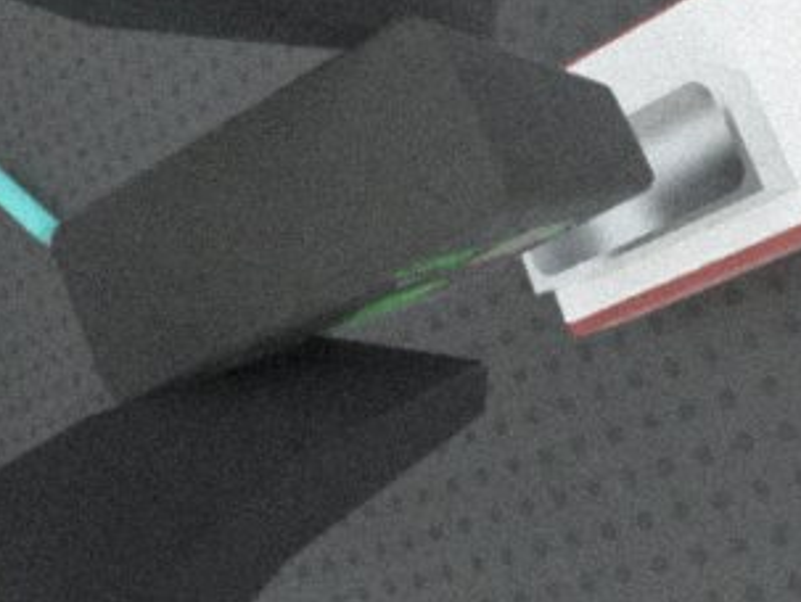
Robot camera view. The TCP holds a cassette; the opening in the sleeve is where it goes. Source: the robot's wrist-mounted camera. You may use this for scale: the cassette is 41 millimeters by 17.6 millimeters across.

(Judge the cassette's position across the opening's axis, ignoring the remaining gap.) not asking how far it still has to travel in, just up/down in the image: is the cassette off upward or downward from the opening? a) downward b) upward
a

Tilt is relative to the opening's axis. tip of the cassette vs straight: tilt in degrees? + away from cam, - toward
+13.8°

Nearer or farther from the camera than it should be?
farther

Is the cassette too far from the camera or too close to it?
Too far from the camera, by 4.1 mm.

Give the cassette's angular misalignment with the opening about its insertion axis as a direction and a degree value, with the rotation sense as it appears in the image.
anticlockwise 2.4 deg

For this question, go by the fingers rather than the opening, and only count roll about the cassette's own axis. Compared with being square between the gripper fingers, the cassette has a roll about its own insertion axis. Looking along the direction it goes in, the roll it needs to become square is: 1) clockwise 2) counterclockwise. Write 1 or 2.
1

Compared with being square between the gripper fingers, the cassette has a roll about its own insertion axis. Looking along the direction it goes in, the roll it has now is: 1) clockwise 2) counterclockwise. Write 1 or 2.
2

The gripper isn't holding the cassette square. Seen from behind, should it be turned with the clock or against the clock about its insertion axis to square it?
It should be turned with the clock.
